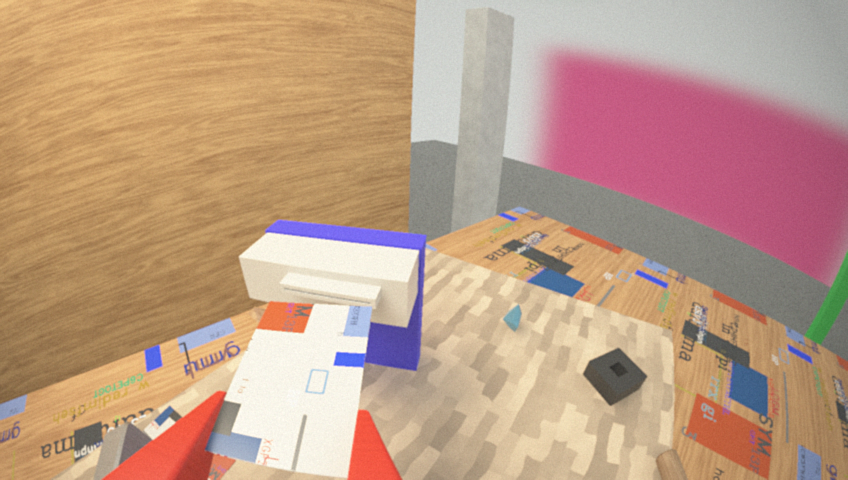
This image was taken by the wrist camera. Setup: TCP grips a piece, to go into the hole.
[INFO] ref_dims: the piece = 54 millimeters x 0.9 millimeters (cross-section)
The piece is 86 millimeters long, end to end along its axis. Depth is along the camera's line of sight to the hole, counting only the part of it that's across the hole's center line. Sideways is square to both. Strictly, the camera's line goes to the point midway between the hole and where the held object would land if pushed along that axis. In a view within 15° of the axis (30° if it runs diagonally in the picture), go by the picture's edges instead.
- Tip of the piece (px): (319, 304)
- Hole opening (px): (325, 296)
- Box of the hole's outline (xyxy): [285, 288, 368, 304]
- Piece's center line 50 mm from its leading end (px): (293, 385)
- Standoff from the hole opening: 19 mm
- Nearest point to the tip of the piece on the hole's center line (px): (311, 317)
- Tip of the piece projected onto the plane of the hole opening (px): (333, 283)
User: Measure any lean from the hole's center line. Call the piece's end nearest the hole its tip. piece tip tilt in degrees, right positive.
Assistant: -10
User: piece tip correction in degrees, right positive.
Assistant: 10
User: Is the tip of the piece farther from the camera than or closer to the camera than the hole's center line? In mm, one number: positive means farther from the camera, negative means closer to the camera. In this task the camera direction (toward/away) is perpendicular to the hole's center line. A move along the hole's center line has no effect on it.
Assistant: -11
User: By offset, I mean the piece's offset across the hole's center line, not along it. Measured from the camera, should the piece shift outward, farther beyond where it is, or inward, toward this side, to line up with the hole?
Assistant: Outward
